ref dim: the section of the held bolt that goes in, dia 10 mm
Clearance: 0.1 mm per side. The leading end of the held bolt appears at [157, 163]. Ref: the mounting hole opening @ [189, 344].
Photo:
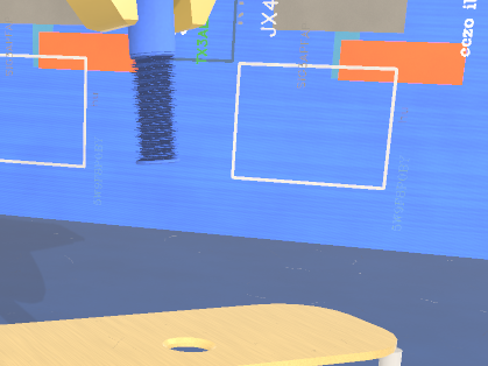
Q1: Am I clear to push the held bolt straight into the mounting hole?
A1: Not yet. Tilt the held bolt's back end 5° to the right and 3° toward the viewer, pivoting on its bottom. Shift the held bolt 9 mm to the right and 2 mm toward the viewer. Then push it straight in.
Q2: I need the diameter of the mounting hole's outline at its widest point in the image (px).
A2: 45 px
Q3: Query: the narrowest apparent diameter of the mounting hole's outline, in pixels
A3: 12 px
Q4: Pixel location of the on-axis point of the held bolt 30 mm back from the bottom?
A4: [150, 15]
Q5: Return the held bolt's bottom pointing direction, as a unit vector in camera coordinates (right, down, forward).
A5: [0.06, 0.96, 0.26]
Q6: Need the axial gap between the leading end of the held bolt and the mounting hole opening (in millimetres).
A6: 39 mm
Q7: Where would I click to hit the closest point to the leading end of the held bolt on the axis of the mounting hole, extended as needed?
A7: [198, 165]
